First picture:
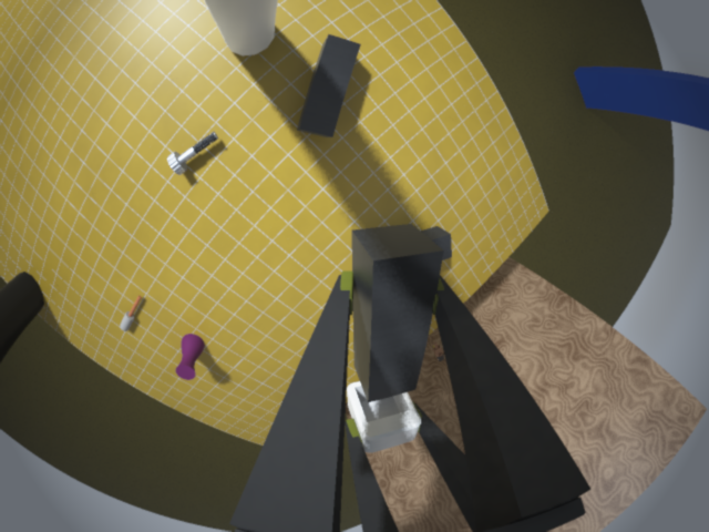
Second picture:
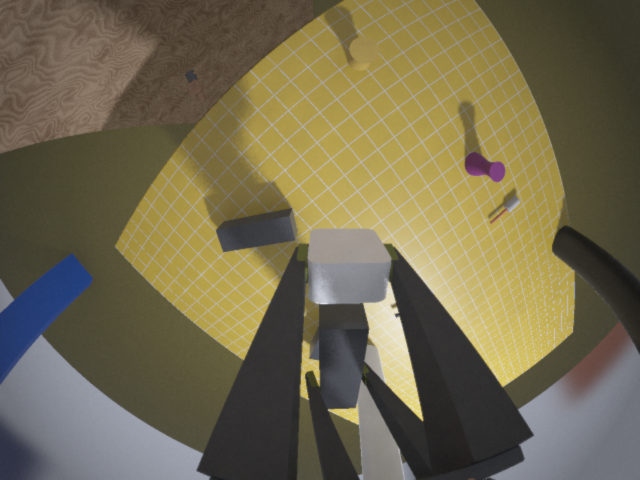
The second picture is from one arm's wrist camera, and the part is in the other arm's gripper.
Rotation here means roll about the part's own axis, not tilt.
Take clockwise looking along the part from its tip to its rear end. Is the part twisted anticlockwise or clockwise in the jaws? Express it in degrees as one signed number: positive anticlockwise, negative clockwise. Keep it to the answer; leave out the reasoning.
-17

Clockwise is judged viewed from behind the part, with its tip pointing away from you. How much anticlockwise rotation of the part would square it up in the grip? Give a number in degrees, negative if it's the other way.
-17

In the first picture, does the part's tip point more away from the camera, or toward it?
Away
